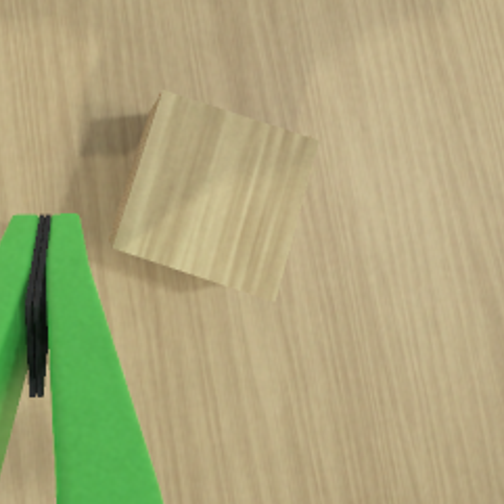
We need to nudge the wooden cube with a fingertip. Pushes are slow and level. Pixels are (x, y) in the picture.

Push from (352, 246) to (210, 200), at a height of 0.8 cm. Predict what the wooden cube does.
It slides along with almost no turn.
